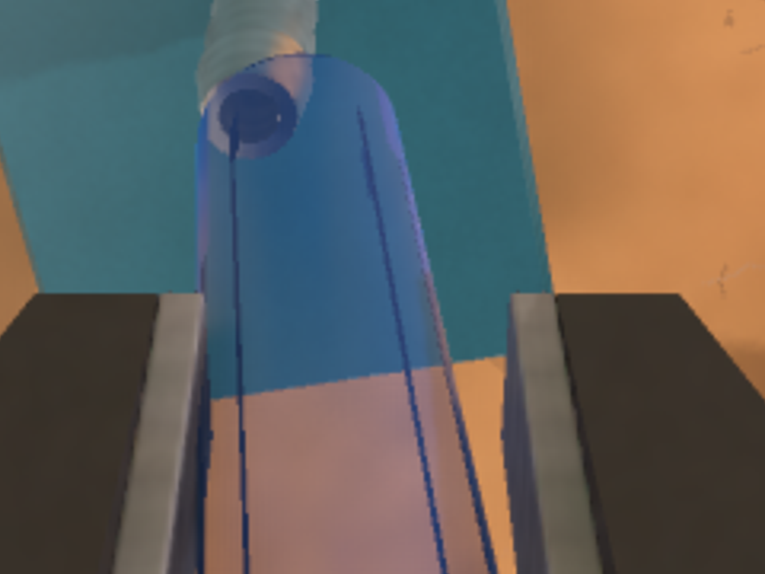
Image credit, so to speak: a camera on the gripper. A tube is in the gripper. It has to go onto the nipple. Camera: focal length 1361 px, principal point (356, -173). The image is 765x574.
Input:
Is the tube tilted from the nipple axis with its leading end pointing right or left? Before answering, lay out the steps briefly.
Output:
Leading end at (297, 135)
20 mm back along its center line: (331, 444)
If it were straight, that would be at (275, 406)
The difference has a component of 60.6 px right
At about 26.02 px/mm, that's 60.6 / 26.02 = 2.3 mm
Its back end leans asin(2.3 / 20) = 7° that way, so its leading end points left
Final answer: Left
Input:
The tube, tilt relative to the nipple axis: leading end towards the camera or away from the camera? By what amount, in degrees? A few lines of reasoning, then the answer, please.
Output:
Leading end at (297, 135)
20 mm back along its center line: (331, 444)
If it were straight, that would be at (275, 406)
The difference has a component of 36.0 px away from the camera
At about 21.46 px/mm, that's 36.0 / 21.46 = 1.7 mm
Its back end leans asin(1.7 / 20) = 5° that way, so its leading end points towards the camera
Final answer: Towards, 5 degrees
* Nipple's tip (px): (249, 116)
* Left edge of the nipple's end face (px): (201, 111)
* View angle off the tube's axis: 36 degrees
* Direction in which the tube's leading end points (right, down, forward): [-0.11, -0.39, 0.91]
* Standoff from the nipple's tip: 2.4 mm
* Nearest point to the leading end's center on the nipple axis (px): (245, 139)
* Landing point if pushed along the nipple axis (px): (299, 112)
